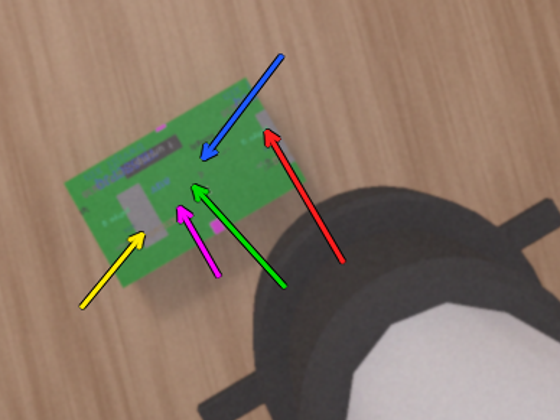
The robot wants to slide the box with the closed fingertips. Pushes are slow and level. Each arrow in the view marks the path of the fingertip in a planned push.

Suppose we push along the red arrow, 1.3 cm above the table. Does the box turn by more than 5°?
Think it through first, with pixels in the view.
The push goes from [342, 261] to [267, 132].
In the view, it goes mostly up.
The center of mass is at [187, 180].
The push's line passes right of the center of mass.
Pushing up, right of the center of mass, turns it counterclockwise.
Answer: Yes
